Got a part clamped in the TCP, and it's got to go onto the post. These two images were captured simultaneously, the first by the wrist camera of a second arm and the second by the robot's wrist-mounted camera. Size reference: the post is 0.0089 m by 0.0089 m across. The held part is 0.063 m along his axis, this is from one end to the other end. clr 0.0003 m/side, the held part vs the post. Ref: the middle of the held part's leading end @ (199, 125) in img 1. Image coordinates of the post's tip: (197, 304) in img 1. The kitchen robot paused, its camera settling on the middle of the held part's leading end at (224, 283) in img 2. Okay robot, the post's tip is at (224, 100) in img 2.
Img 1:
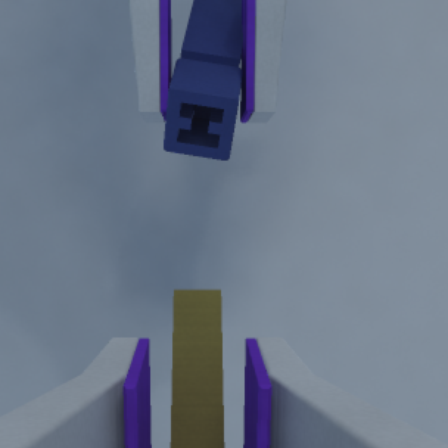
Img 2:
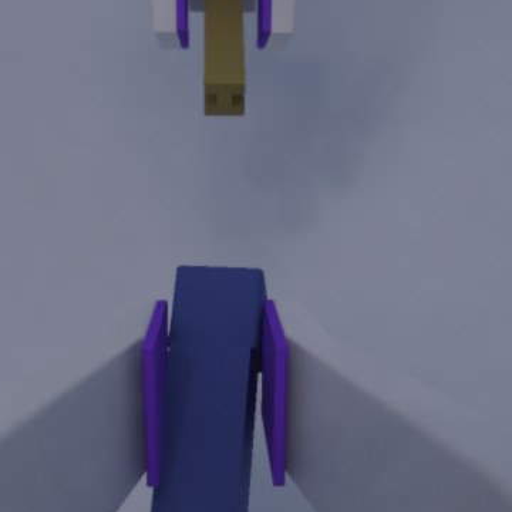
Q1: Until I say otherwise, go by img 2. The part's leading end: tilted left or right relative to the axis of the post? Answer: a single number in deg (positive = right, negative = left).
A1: 6

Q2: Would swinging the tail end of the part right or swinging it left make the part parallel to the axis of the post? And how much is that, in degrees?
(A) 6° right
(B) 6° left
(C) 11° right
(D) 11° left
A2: A

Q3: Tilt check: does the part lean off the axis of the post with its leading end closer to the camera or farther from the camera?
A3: closer

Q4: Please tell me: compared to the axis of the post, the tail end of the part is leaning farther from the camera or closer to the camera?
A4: farther

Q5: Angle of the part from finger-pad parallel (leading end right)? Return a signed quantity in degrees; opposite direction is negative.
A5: 5

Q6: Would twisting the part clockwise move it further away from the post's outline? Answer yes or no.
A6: No

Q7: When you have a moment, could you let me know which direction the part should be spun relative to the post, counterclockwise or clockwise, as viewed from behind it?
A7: Clockwise

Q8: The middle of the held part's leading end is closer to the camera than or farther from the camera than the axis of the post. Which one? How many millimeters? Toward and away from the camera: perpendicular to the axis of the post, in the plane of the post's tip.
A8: 1.2 mm closer

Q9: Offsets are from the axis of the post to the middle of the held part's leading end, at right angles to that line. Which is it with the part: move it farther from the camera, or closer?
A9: Move it farther from the camera, 1.2 mm.

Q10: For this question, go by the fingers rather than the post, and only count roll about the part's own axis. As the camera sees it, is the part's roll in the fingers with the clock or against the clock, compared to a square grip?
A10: against the clock

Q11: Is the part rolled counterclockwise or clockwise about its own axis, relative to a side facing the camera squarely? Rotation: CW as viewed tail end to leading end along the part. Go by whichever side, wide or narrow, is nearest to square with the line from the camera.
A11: counterclockwise
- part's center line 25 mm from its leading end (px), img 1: (209, 75)
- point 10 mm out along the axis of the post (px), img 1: (197, 263)
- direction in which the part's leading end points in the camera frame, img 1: [-0.09, 0.74, -0.67]
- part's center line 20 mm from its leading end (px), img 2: (214, 388)
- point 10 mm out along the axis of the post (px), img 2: (224, 134)
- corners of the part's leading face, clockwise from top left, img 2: (175, 264), (263, 267), (268, 300), (189, 297)
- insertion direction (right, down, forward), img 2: [-0.01, -0.88, 0.48]
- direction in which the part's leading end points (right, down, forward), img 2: [0.09, -0.95, 0.29]
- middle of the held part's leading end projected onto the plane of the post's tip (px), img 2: (221, 96)
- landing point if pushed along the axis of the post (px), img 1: (200, 300)
